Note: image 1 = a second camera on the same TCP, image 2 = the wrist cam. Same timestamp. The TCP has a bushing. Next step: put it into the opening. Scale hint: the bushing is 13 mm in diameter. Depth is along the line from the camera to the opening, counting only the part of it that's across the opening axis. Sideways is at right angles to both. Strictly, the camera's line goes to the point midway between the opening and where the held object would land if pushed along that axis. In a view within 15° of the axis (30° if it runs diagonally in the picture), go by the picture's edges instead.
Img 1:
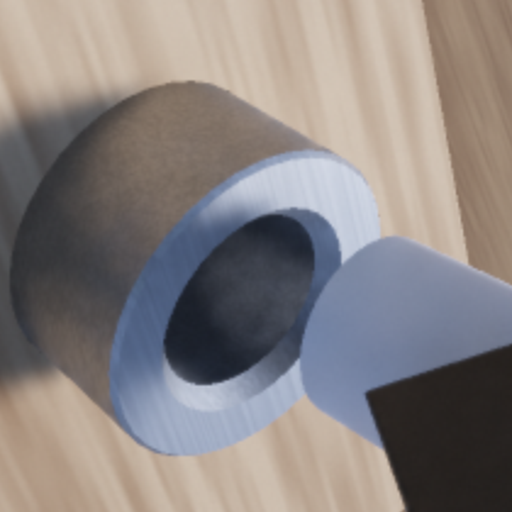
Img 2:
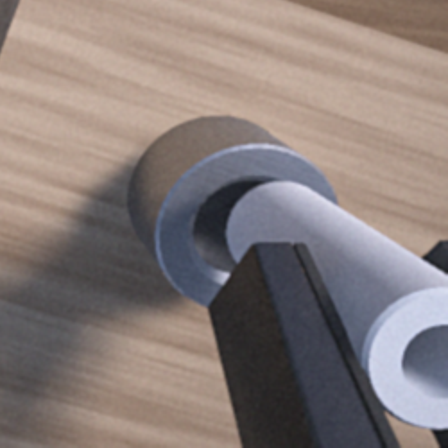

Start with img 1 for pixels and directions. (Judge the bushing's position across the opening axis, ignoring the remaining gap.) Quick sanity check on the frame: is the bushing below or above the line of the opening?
Above

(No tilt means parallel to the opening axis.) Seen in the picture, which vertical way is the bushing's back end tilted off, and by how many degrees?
Up, 6°

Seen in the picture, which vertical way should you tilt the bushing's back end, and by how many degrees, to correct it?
Down, 6°

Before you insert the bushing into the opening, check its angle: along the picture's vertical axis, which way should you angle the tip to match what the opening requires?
Up
